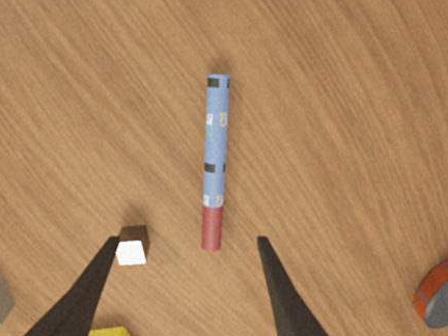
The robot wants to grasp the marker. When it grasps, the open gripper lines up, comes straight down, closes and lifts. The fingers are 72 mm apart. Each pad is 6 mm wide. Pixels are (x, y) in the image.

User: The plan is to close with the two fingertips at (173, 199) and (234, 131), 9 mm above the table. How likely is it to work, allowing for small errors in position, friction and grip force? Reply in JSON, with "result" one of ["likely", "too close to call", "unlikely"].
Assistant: {"result": "too close to call"}
